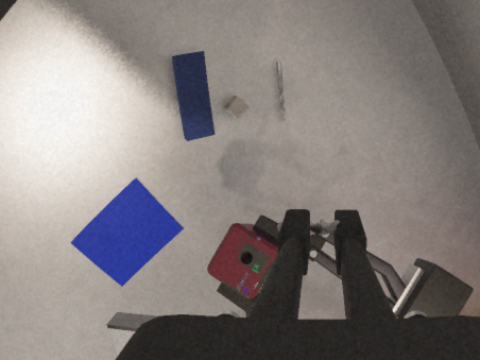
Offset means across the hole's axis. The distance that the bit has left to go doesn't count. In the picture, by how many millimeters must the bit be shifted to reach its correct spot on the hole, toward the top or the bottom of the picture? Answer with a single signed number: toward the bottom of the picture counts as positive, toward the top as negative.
+19.1 mm

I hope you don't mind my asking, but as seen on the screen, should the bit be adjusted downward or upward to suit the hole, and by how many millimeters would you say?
Downward, 19.1 mm

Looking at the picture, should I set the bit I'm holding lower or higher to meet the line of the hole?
lower

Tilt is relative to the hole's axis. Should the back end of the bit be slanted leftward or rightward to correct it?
It should be slanted leftward.

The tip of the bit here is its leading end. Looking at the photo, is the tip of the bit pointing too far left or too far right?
It's pointing too far left.

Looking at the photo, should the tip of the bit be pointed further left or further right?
It should be pointed further right.

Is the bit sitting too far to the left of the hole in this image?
No

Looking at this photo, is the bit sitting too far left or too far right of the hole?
It's sitting too far right.
